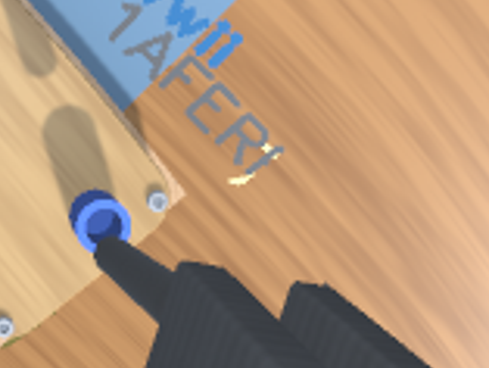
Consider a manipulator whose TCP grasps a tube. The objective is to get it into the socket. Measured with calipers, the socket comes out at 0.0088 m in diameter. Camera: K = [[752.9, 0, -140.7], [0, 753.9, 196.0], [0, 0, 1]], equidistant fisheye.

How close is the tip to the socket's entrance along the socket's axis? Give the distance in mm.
Hard to tell from this far: probably 6 to 24 mm. A closer look would help.
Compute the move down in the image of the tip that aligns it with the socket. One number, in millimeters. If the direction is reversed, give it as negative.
-3
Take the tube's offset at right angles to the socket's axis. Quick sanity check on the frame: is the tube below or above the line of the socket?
Below
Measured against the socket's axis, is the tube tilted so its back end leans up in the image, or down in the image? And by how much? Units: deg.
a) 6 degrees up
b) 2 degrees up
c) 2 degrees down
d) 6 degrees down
a
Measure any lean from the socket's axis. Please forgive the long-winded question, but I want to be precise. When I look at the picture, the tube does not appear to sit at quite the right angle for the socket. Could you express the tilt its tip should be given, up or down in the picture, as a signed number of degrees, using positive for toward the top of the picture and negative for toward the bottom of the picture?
+6°
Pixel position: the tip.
(111, 254)
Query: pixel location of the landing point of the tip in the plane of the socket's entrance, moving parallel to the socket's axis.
(102, 240)
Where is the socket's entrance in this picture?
(104, 227)
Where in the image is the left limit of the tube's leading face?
(93, 253)
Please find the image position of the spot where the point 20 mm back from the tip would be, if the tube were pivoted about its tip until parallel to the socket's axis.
(130, 281)
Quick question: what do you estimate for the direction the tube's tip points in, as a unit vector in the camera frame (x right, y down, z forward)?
[0.13, -0.08, 0.99]
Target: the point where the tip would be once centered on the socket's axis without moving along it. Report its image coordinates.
(113, 240)
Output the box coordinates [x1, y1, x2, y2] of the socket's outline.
[85, 208, 122, 246]
